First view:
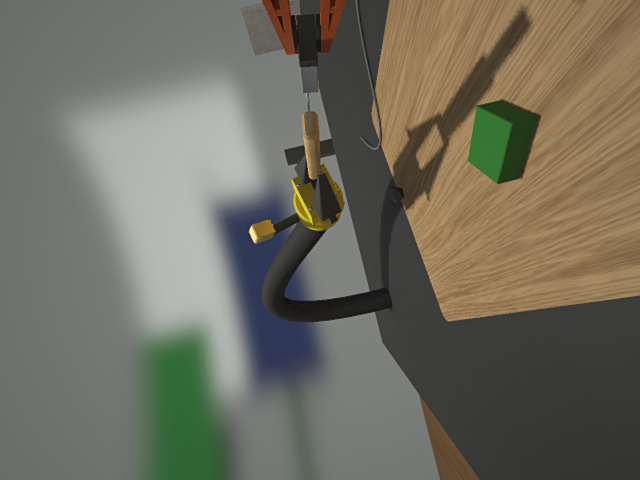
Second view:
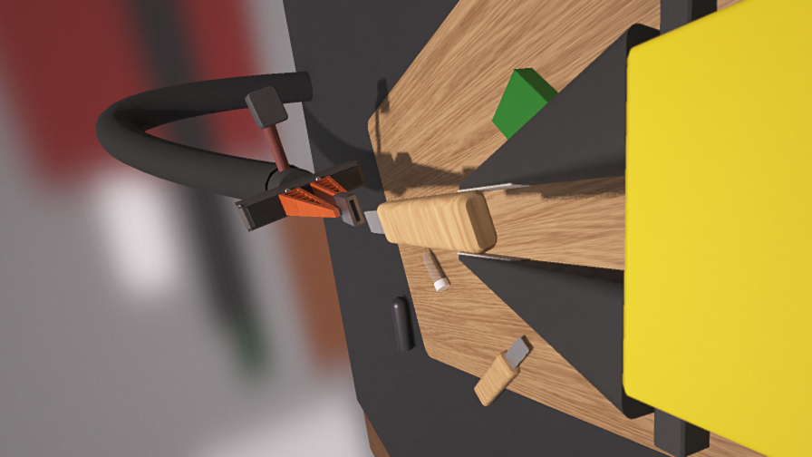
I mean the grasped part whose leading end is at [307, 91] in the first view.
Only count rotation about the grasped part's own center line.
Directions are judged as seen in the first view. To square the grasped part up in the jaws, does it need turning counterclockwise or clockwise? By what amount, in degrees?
22° counterclockwise
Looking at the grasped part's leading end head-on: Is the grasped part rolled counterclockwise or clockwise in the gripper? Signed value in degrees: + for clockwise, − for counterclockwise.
22
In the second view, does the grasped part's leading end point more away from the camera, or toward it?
Away
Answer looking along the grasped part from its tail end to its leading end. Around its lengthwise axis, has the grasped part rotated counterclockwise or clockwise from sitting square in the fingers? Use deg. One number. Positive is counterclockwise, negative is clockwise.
22
